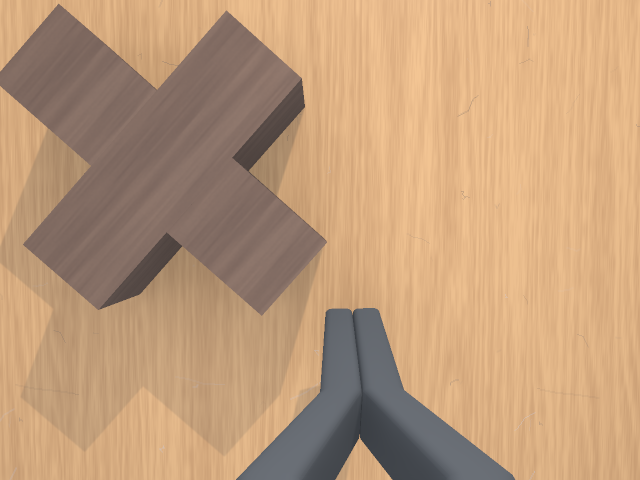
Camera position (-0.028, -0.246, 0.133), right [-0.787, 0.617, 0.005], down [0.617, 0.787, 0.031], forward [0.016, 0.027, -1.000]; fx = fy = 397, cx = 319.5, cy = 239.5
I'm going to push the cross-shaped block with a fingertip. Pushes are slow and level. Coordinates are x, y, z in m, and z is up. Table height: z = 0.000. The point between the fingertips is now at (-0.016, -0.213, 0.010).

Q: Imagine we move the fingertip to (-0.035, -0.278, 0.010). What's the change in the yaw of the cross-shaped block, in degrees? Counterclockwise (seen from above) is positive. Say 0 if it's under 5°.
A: 38

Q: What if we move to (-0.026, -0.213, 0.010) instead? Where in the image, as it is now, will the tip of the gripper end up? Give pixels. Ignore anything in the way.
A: (376, 315)

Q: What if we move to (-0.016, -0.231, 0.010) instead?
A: (314, 288)
